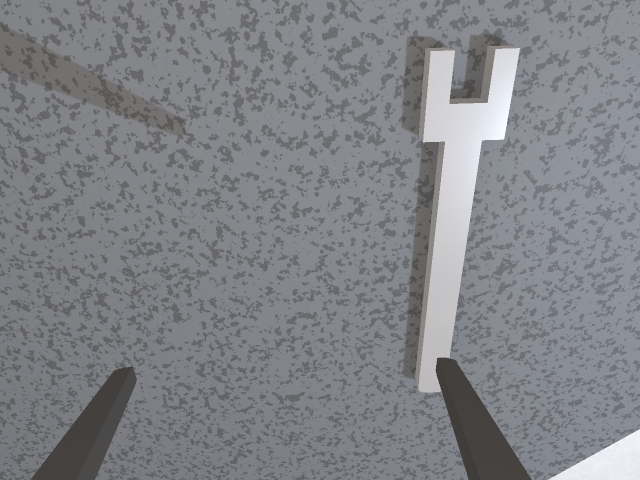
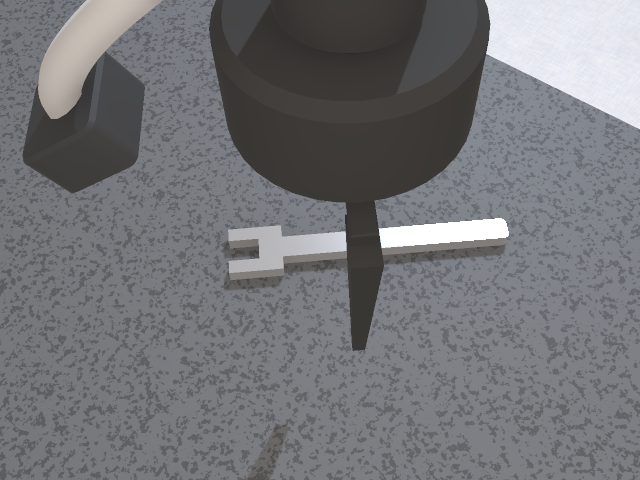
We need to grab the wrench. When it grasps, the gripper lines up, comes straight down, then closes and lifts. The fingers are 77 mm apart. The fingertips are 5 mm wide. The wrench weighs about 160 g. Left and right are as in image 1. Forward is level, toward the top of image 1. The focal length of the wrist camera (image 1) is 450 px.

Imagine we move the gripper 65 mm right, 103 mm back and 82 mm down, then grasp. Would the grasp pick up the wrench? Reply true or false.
false

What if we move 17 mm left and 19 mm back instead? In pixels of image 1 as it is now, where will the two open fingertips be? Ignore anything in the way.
(85, 424) and (364, 416)

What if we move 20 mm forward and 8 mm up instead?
(104, 333) and (456, 322)

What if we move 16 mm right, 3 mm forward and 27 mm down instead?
(216, 297) and (468, 289)

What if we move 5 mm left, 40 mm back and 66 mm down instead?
(195, 325) and (375, 320)
